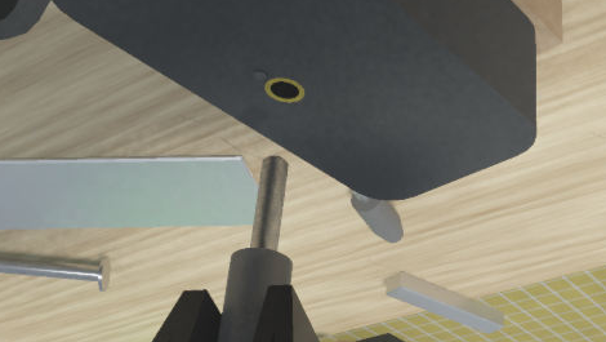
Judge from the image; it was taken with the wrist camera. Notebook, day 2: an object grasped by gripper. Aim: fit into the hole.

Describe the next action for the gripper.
It's lined up and straight, so push it straight in.
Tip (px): [275, 160]
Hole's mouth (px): [284, 90]
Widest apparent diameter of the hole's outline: 30 px
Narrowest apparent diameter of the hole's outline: 17 px
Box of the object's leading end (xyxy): [266, 155, 285, 165]
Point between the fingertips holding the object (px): [255, 320]
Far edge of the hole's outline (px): [283, 98]
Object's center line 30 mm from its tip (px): [251, 335]
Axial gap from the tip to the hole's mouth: 14 mm
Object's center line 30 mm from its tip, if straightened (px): [251, 335]
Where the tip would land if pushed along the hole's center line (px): [285, 90]
